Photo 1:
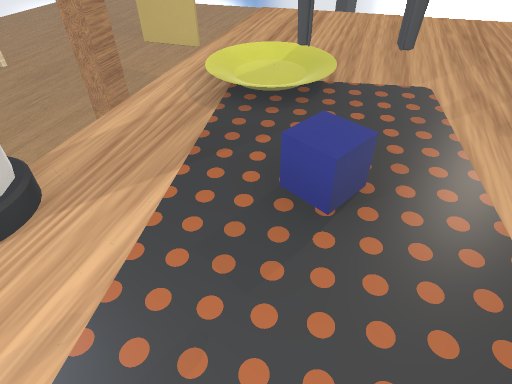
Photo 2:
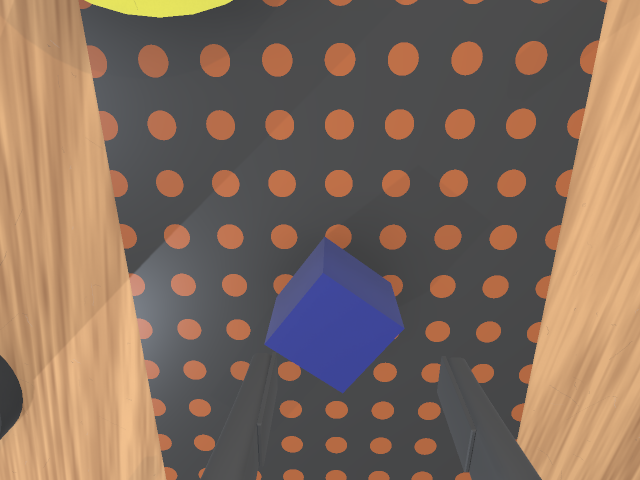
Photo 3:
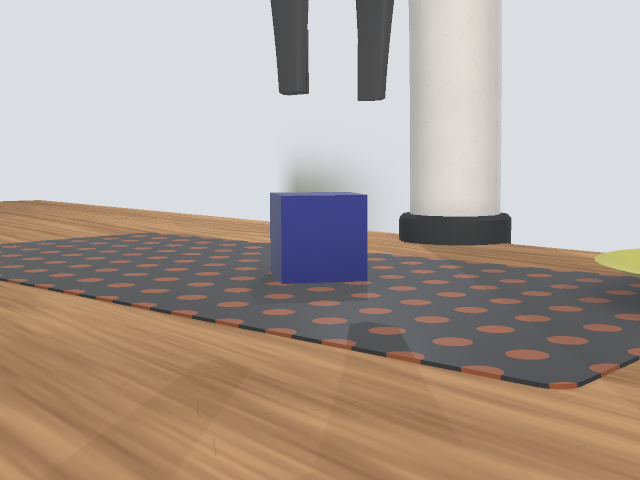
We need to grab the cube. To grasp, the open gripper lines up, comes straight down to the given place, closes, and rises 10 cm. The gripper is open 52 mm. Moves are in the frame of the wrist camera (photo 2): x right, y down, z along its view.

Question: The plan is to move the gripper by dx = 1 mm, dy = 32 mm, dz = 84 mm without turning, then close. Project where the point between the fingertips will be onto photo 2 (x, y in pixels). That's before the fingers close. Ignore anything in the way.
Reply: (345, 381)

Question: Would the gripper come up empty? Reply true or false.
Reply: true

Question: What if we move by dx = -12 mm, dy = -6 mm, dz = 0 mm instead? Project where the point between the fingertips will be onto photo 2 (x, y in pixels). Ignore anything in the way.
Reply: (320, 353)

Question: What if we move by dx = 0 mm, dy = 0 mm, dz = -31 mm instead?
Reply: (368, 408)

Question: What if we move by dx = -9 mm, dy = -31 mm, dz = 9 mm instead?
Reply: (330, 272)
